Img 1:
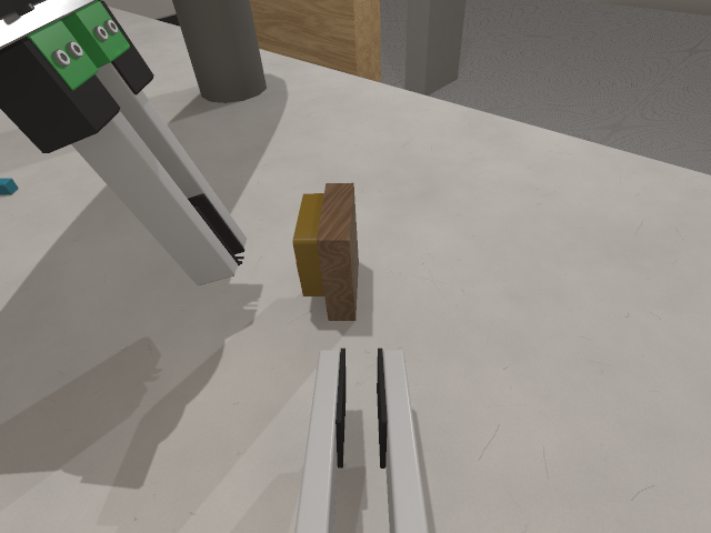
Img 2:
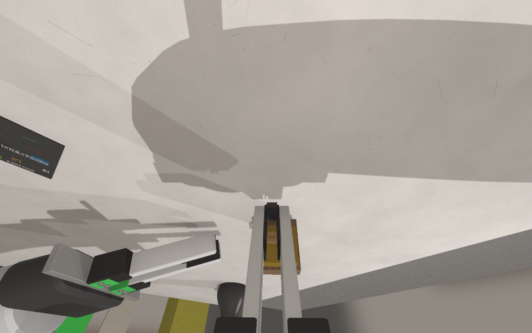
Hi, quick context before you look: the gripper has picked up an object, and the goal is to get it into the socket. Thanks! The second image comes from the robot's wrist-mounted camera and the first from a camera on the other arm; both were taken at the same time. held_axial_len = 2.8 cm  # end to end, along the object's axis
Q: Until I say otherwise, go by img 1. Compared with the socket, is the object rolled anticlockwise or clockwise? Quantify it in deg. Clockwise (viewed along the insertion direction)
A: Unclear from this view: somewhere between 24° clockwise and 27° anticlockwise. A closer look or another angle would help.

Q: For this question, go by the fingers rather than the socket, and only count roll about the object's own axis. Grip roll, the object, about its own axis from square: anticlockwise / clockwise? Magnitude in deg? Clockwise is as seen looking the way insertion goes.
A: Unclear from this view: probably between 32° clockwise and 19° anticlockwise. A closer look or another angle would help.

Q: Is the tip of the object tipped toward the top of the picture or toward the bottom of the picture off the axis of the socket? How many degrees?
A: Unclear from this view: probably between 20° up and 8° down. A closer look or another angle would help.

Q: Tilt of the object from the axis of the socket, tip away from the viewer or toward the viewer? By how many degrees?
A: Can't tell exactly from this view: probably between 10° toward and 18° away. I'd look again from closer, or from another side.

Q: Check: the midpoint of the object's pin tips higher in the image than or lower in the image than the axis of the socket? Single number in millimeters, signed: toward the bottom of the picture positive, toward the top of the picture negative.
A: 0.0
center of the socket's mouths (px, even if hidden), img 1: [299, 259]
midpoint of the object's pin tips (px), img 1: [243, 260]
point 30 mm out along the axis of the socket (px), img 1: [239, 260]
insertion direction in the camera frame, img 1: [1.00, -0.01, -0.06]
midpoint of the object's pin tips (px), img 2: [271, 222]
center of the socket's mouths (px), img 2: [271, 236]
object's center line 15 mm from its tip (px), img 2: [271, 213]
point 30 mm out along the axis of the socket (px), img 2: [271, 221]
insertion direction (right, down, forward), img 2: [0.01, 0.70, 0.72]
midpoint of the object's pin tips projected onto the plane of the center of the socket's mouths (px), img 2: [271, 236]
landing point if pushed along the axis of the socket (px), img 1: [299, 259]
